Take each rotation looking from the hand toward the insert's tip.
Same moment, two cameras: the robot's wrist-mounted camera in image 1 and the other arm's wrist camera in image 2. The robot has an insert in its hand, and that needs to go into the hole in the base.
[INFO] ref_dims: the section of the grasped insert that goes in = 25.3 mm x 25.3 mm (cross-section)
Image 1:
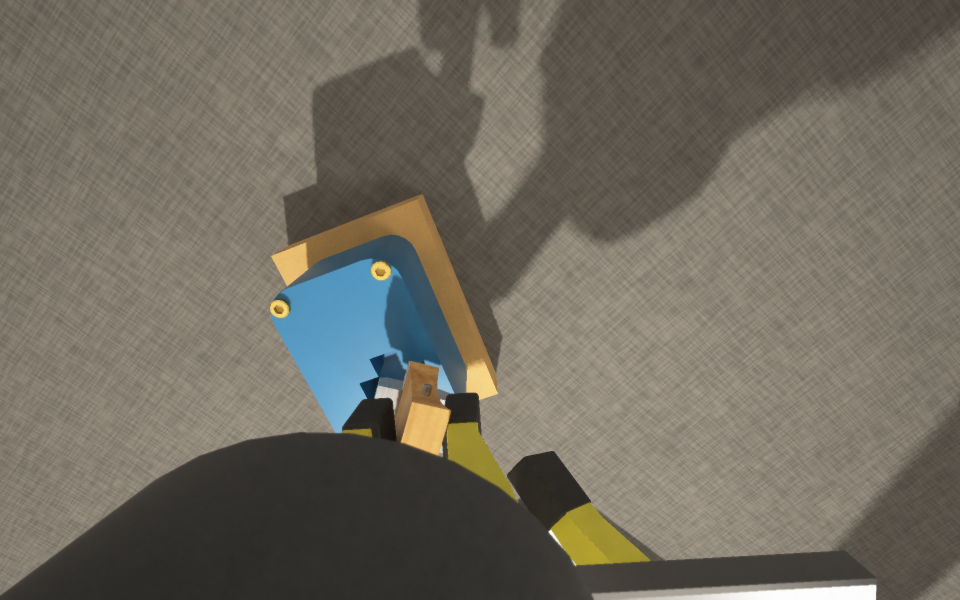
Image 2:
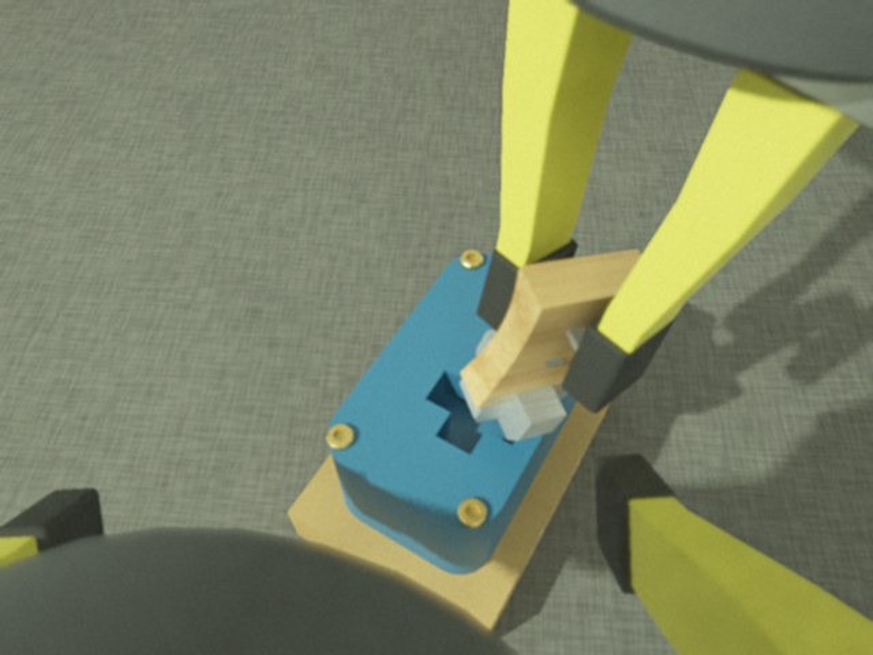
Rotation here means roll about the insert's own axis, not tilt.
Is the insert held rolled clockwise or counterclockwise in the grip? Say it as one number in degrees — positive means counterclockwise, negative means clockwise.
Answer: -20
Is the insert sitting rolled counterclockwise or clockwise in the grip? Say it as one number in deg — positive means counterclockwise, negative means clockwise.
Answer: -20
